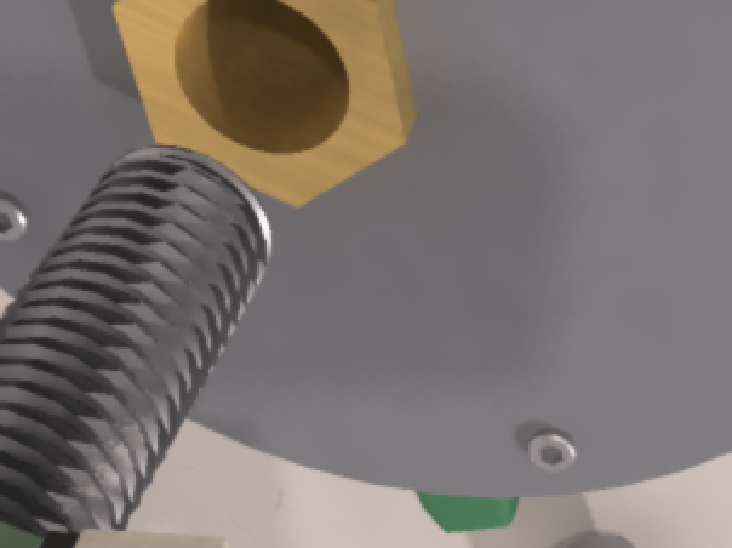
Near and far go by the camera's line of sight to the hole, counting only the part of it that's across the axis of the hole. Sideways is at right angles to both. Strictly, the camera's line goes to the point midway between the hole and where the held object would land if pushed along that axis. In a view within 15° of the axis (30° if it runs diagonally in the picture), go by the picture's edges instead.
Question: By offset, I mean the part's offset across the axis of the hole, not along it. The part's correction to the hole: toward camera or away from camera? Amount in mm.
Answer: Toward camera, 2.0 mm.
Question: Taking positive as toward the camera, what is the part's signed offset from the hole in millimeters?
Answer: -2.0 mm
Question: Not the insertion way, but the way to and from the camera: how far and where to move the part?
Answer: 2.0 mm closer to the camera
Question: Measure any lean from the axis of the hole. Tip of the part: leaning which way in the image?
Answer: Right
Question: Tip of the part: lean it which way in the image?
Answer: Left
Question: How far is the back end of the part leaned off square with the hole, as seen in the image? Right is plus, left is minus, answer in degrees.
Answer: -2°
